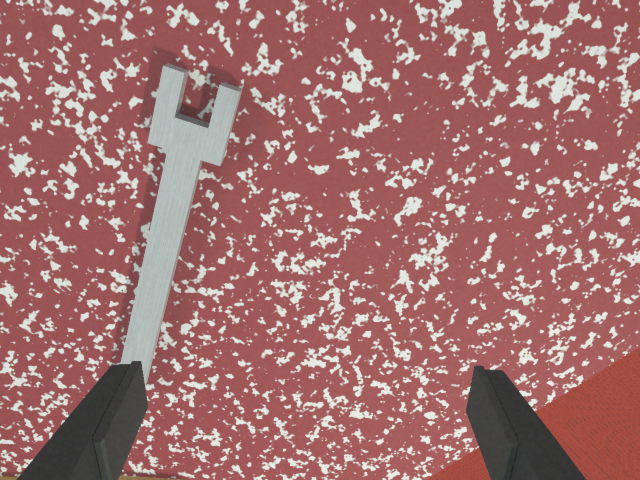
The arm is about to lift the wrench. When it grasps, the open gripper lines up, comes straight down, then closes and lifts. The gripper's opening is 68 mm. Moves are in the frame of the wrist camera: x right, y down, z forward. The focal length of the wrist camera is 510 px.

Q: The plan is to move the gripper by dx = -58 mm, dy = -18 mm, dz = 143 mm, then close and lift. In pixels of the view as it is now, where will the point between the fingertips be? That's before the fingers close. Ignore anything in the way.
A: (196, 266)

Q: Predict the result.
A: It's held firmly, and lifts cleanly.

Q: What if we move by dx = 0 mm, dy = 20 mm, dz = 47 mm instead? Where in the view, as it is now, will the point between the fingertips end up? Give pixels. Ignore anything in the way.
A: (311, 405)

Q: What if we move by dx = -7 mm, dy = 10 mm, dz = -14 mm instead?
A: (266, 459)

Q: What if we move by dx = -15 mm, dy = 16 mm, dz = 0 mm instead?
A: (237, 462)
